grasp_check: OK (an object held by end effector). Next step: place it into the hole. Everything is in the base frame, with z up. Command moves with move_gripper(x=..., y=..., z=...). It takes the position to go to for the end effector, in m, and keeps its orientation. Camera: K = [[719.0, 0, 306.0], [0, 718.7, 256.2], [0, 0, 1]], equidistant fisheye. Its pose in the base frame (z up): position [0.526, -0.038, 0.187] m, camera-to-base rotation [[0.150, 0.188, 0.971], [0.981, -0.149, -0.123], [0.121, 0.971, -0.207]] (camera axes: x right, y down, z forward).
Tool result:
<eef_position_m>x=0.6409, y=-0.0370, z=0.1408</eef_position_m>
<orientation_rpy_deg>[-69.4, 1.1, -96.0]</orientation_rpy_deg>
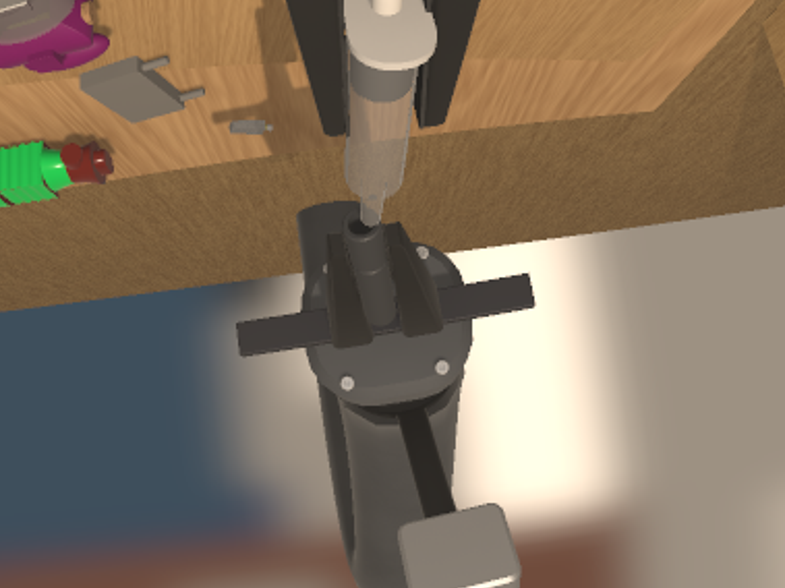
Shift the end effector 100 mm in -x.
move_gripper(x=0.5409, y=-0.0370, z=0.1408)
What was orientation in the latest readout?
[-69.4, 1.1, -96.0]
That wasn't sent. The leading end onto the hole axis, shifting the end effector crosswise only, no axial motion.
move_gripper(x=0.6407, y=-0.0392, z=0.1414)
